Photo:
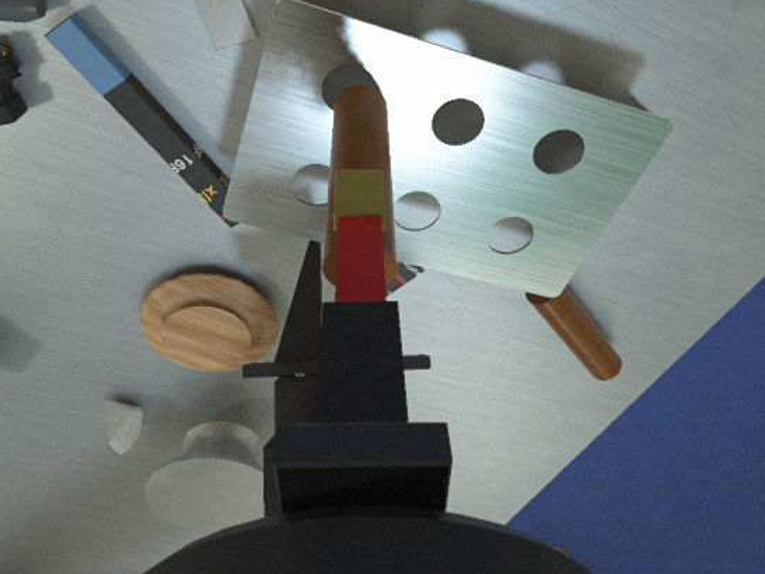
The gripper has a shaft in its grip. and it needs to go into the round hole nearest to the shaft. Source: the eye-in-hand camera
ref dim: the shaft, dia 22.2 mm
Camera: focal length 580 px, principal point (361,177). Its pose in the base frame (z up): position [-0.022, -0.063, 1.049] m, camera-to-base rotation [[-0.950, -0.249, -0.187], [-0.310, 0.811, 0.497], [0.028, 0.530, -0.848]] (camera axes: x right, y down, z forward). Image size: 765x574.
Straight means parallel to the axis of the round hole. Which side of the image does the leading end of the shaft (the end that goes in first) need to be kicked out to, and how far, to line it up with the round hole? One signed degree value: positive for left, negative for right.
2°
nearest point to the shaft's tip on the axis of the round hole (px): (349,96)
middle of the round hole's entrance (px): (349,90)
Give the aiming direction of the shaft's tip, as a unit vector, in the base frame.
[0.01, -0.14, -0.99]
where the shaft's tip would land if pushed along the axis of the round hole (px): (360,102)
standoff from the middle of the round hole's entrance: 6 mm
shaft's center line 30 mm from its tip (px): (360,152)
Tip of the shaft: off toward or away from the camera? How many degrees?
Toward, 8°
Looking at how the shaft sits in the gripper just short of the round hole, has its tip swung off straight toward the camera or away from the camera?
Its tip has swung 8° toward the camera.
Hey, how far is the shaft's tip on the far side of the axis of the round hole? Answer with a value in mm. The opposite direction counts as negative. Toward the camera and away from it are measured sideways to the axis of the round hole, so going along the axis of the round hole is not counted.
6
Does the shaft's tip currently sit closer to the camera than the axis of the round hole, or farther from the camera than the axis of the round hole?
farther
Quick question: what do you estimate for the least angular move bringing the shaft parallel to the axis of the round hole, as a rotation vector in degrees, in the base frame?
[8, 1, 0]
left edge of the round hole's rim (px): (321,91)
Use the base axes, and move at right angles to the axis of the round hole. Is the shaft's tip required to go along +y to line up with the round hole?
no
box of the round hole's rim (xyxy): [321, 64, 376, 115]
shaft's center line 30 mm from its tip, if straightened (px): (362,143)
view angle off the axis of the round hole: 23 degrees
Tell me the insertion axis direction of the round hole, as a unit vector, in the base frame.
[0.00, 0.00, -1.00]
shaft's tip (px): (360,108)
